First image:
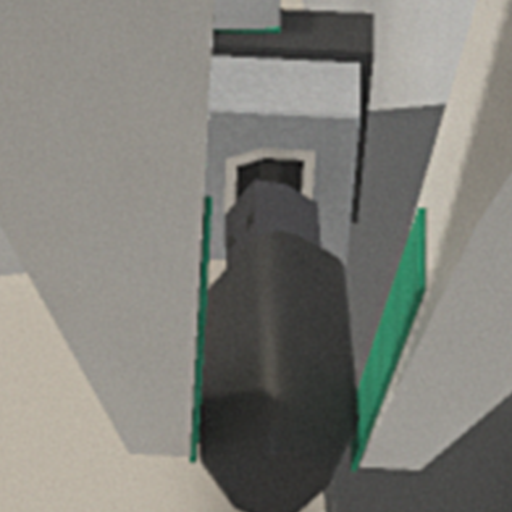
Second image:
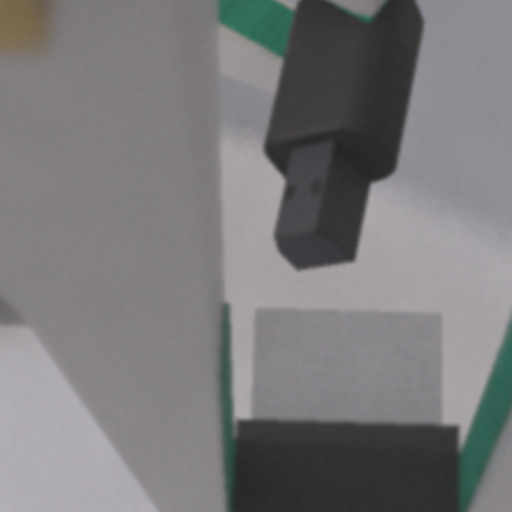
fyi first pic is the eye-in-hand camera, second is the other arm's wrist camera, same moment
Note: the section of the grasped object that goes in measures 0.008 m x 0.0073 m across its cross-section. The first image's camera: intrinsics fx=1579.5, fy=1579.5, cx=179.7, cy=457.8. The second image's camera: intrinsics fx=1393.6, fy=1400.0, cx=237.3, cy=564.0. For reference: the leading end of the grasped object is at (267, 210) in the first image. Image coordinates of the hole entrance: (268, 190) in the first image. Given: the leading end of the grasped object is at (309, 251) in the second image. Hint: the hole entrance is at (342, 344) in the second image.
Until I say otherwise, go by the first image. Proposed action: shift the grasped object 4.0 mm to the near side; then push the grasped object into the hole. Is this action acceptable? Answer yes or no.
No. That move goes the wrong way. Swing the grasped object's tail end 5 degrees left and 9 degrees to the near side, pivoting on its leading end. Twist it 33 degrees counterclockwise, as seen from its tail end. Move the grasped object 4.0 mm to the far side. Then push it straight in.
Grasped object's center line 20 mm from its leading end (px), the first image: (273, 342)
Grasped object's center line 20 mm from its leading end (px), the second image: (340, 105)
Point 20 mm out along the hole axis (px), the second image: (346, 181)
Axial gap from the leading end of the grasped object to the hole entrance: 11.3 mm
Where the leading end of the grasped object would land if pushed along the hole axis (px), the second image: (307, 344)
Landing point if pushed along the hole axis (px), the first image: (272, 159)
